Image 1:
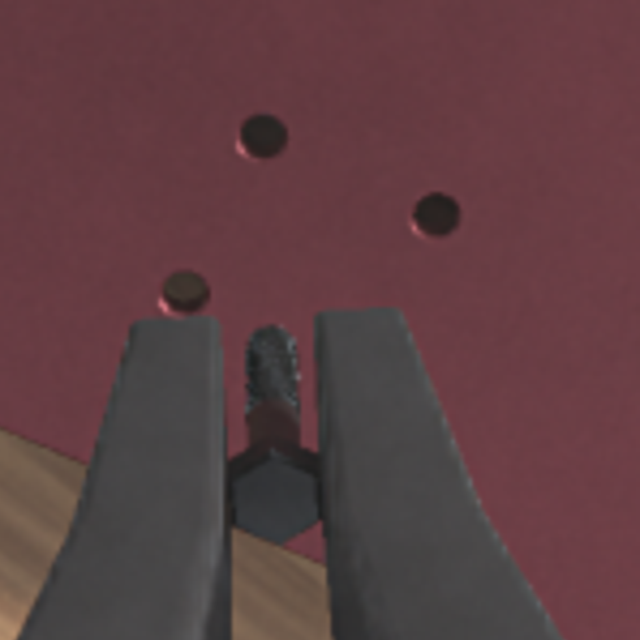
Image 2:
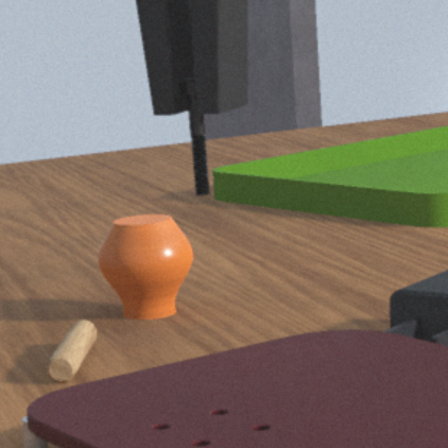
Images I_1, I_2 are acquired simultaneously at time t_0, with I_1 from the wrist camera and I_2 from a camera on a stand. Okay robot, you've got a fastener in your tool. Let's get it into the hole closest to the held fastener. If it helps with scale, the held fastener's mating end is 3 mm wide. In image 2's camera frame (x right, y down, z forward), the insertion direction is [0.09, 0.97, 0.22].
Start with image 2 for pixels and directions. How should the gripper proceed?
It's lined up and straight, so guide it straight in.
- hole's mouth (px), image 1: (262,138)
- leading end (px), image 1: (271,348)
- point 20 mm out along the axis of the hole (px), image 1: (266,224)
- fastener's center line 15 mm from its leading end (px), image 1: (274,449)
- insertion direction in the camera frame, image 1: [-0.05, -0.35, 0.93]
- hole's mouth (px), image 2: (219,412)
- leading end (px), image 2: (202,194)
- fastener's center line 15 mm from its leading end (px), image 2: (196,114)
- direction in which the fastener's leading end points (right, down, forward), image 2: [0.10, 0.97, 0.22]
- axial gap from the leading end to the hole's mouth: 42.6 mm
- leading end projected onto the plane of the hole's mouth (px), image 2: (218,412)
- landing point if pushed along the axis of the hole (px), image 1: (260,139)
